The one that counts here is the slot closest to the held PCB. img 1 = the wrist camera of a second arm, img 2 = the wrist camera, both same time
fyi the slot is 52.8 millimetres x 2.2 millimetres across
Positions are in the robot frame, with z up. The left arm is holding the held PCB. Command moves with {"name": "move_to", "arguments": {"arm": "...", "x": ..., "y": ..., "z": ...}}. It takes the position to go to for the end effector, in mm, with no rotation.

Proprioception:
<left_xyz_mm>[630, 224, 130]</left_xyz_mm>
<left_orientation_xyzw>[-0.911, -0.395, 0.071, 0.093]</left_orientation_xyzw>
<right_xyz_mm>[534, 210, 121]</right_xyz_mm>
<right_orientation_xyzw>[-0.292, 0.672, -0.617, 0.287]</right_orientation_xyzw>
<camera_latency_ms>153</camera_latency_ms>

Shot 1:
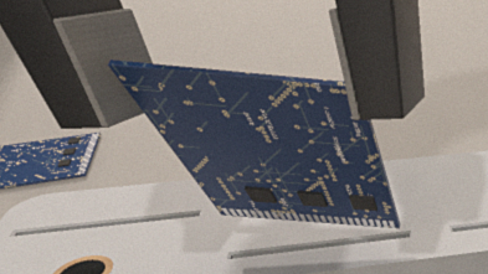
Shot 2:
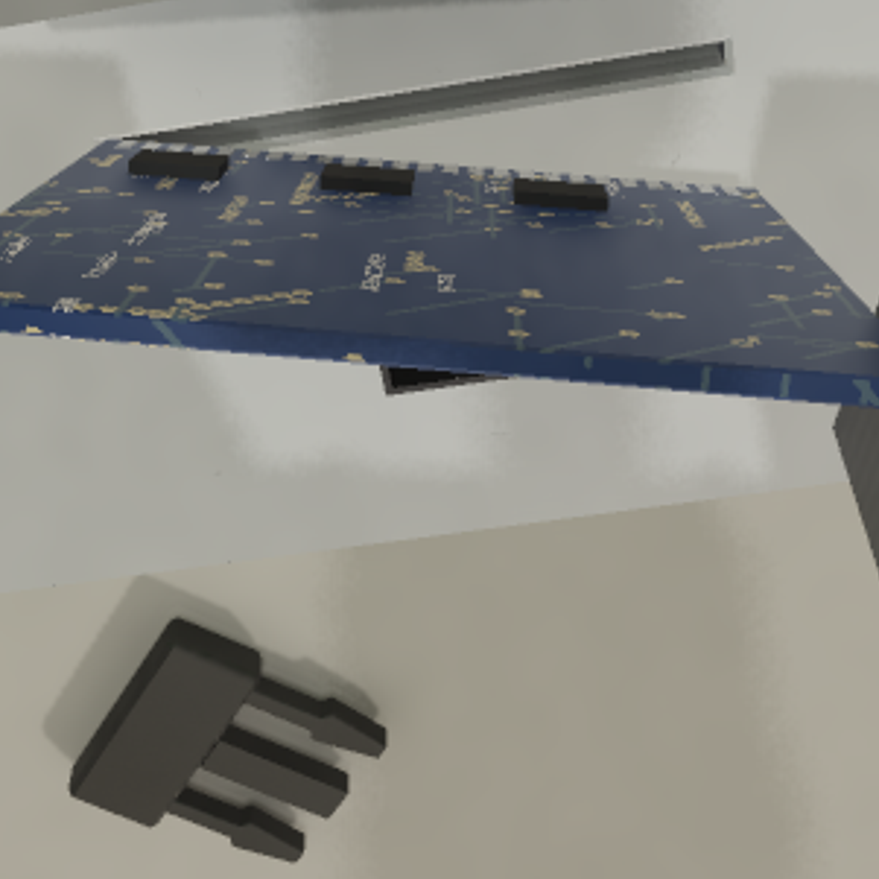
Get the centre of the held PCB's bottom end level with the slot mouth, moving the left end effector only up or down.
{"name": "move_to", "arguments": {"arm": "left", "x": 630, "y": 224, "z": 122}}
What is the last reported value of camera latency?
153 ms
